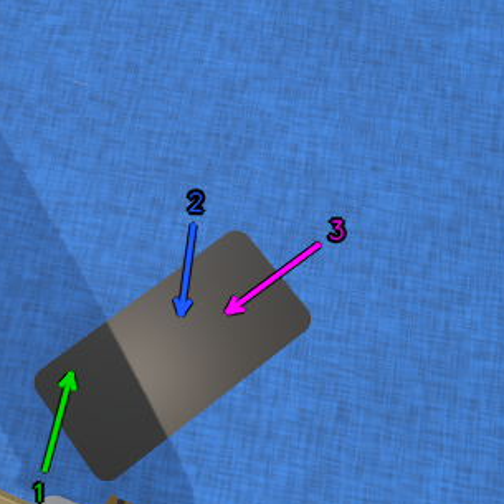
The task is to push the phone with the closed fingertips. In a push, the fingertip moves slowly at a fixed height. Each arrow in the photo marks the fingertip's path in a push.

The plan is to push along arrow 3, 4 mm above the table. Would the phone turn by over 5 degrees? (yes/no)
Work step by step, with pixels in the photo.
The push goes from (318, 244) to (227, 311).
In the photo, it goes mostly left.
The center of mass is at (174, 350).
The push's line passes through the center of mass.
Pushing left, through the center of mass, slides it with almost no turn.
Answer: no
